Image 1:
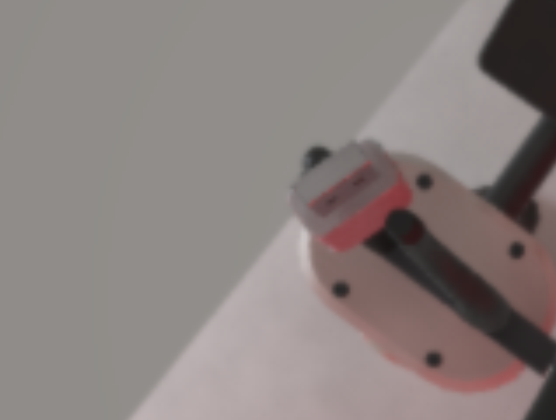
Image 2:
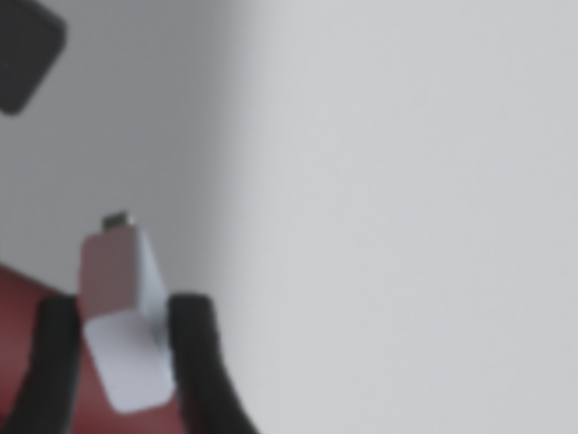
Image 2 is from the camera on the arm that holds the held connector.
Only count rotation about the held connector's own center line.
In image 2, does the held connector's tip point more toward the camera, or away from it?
Away

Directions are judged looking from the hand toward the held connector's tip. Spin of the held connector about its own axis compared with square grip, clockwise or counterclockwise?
Counterclockwise

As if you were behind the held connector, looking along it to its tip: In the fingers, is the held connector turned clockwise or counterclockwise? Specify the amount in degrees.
Counterclockwise, 16.5°

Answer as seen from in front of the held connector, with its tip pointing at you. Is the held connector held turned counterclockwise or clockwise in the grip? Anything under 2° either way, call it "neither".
Clockwise
